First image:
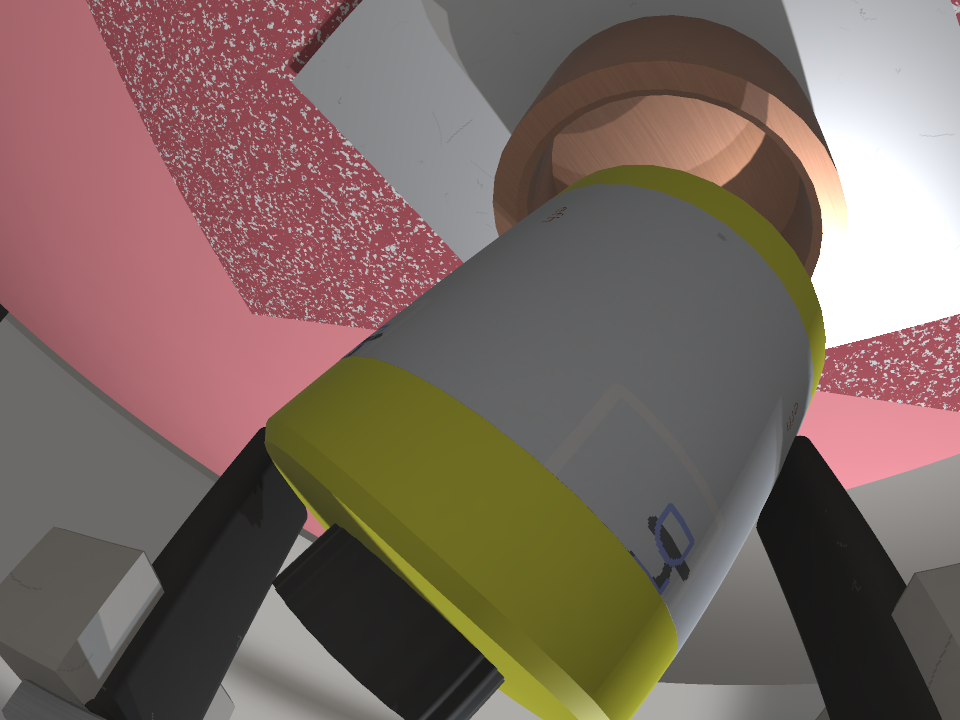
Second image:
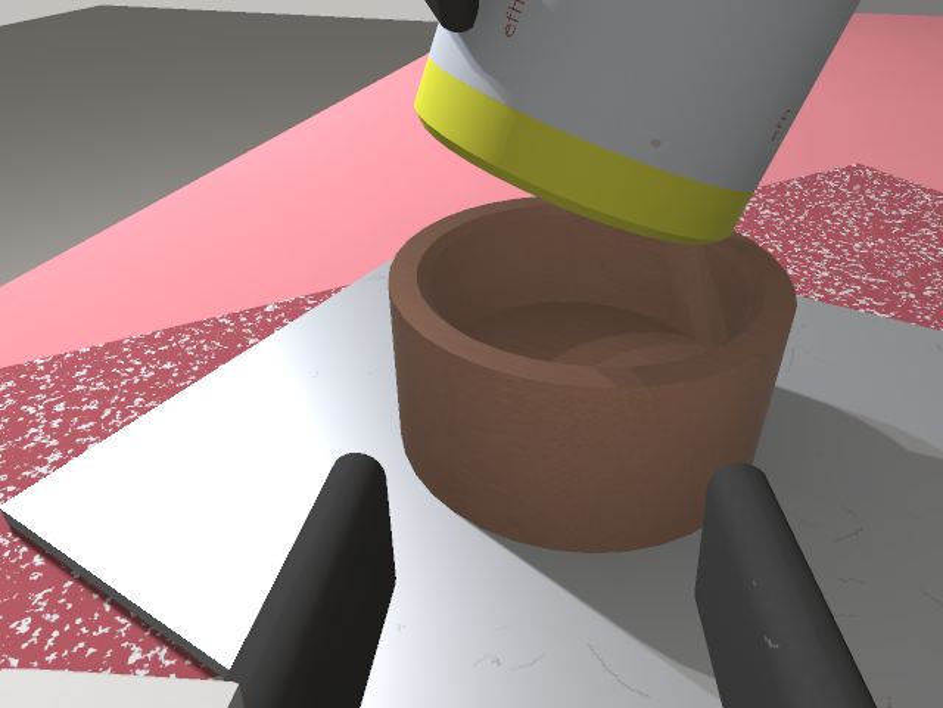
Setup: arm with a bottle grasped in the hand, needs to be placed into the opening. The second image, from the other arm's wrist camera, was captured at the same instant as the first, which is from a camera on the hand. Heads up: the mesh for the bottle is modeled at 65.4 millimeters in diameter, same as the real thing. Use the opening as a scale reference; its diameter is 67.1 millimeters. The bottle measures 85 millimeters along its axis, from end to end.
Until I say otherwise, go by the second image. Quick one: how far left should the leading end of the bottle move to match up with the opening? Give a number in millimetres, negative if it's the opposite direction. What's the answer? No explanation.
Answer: -4.8

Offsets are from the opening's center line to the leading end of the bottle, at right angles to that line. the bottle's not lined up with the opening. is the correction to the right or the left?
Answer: to the right

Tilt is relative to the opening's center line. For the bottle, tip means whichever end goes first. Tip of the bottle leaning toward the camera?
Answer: Yes

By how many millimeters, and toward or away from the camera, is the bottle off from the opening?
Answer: 1.4 mm away from the camera.

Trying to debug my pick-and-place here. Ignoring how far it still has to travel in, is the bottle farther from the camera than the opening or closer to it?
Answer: Farther

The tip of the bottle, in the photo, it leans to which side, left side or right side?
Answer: left

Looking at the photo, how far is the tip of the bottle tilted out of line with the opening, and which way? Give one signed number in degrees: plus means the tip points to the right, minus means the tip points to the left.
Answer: -19°
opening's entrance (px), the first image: x=667, y=238
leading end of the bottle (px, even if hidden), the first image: x=671, y=314
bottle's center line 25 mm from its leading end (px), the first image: x=608, y=392
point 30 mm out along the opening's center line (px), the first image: x=652, y=332
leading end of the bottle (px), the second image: x=569, y=172
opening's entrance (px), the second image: x=585, y=269
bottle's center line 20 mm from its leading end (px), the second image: x=613, y=69
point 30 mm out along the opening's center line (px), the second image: x=598, y=125
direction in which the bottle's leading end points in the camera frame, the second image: [-0.34, 0.83, 0.44]
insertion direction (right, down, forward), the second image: [0.01, 0.83, 0.56]
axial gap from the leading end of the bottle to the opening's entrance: 20.3 mm
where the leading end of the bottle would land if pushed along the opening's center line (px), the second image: x=563, y=265
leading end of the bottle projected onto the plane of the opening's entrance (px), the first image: x=679, y=253
